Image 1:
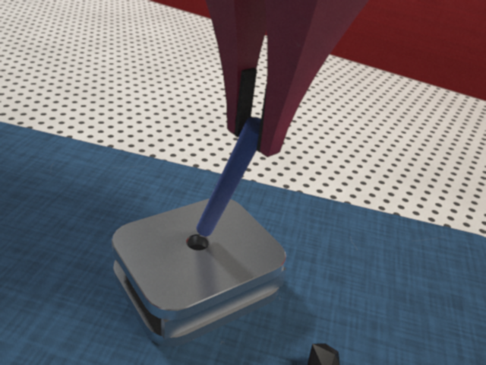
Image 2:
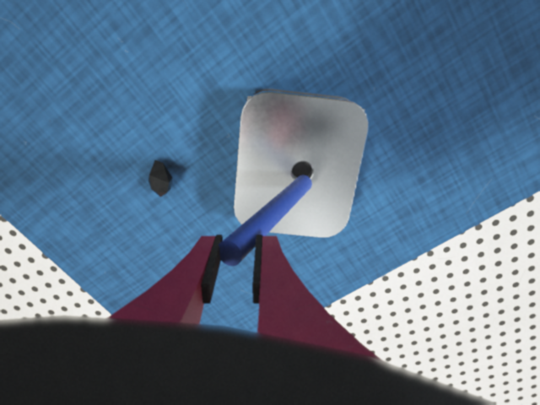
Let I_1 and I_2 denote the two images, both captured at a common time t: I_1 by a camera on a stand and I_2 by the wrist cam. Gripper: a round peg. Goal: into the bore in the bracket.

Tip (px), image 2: (303, 183)
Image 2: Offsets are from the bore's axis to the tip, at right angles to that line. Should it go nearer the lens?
Yes
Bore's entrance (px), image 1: (198, 242)
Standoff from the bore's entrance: 6.4 mm
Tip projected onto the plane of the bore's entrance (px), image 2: (302, 179)
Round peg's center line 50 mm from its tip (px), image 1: (236, 166)
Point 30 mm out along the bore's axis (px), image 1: (201, 191)
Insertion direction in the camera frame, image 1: [-0.11, 0.82, 0.56]
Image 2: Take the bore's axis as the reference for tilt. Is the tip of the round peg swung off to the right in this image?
Yes.
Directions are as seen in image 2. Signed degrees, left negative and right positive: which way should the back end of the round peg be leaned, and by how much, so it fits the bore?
+20°
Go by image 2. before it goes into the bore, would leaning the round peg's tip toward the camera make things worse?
no
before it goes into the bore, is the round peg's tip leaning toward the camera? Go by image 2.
no
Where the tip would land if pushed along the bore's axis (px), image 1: (203, 239)
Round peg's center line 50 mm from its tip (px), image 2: (262, 221)
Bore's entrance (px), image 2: (302, 172)
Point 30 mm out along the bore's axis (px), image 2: (308, 194)
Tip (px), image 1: (204, 228)
